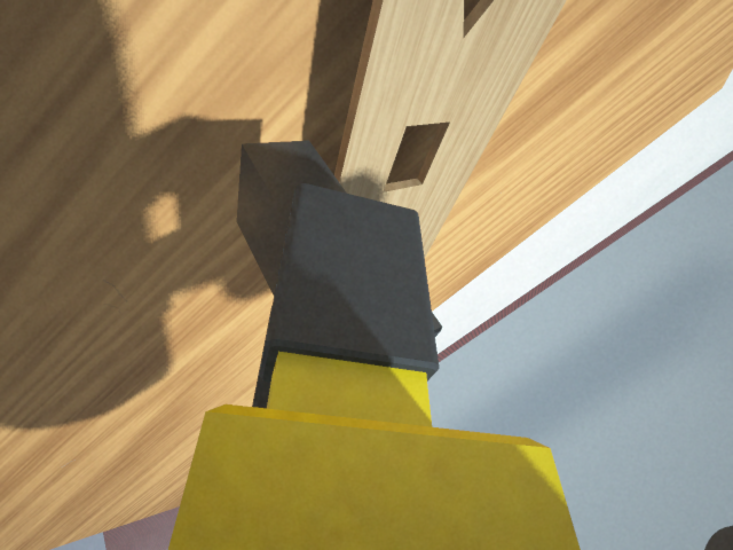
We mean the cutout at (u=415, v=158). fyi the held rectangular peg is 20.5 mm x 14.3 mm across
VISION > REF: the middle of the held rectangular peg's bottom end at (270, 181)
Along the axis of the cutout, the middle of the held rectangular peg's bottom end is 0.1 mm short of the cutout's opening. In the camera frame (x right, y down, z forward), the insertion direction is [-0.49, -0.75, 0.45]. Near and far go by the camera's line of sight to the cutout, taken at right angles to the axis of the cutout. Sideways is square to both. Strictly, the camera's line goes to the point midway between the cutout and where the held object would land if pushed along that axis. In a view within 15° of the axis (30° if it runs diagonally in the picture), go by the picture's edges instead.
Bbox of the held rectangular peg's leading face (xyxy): [235, 139, 308, 220]
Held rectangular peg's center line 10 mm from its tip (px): (288, 212)
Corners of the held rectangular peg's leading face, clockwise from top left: (240, 142), (308, 139), (293, 211), (235, 220)
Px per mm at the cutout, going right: 3.8
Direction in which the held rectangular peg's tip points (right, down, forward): [-0.49, -0.75, 0.45]
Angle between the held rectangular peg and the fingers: 30.8°
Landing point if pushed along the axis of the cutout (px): (270, 181)
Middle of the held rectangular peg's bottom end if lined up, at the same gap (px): (415, 158)
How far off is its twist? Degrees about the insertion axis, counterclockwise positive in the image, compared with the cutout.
-3.3
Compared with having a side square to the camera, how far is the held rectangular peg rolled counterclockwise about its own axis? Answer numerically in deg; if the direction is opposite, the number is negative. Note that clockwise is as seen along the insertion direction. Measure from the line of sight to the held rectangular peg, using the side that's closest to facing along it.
-30.2
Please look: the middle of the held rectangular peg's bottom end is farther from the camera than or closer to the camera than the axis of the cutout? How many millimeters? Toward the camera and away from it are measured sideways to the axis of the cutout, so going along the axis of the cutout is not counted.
Closer, 26.8 mm
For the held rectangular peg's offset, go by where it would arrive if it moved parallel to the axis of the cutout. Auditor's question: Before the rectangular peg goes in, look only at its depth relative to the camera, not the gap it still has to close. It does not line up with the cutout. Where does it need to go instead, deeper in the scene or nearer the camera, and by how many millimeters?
Deeper in the scene, 26.8 mm
